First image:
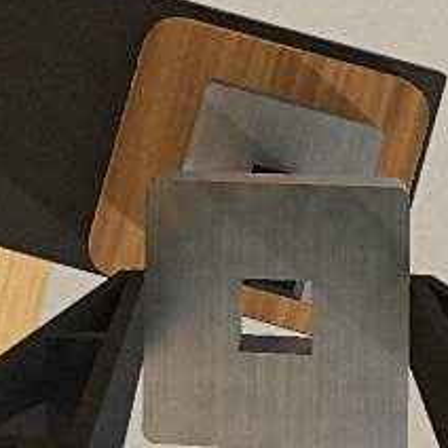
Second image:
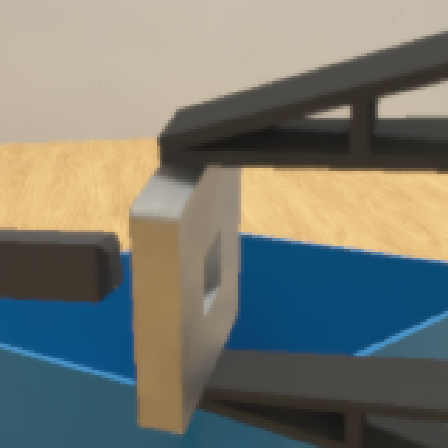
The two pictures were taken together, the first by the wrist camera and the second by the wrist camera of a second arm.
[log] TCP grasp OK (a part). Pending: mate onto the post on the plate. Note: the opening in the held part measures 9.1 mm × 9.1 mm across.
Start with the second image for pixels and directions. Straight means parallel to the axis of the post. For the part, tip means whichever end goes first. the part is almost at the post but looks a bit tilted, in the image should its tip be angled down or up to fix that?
its tip should be angled down.

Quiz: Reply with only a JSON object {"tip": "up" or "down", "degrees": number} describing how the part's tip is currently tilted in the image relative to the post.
{"tip": "up", "degrees": 4}

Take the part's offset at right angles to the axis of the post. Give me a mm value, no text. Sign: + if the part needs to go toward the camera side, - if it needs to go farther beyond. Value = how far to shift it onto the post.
2.1

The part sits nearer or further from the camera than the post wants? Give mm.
Further, 2.1 mm.

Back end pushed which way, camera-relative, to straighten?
Toward the camera.

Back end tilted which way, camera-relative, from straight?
Away from the camera.
